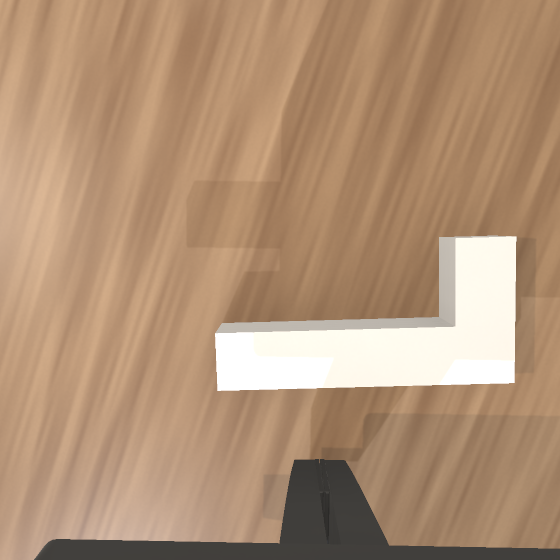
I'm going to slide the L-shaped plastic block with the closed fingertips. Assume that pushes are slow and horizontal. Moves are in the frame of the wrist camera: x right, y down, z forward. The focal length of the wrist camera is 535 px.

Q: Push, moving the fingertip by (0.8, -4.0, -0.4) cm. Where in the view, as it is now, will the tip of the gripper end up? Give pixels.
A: (349, 341)

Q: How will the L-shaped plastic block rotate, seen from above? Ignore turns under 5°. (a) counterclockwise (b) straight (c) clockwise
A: c

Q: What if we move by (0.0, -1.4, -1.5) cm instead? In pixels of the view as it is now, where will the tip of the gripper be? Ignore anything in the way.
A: (323, 452)
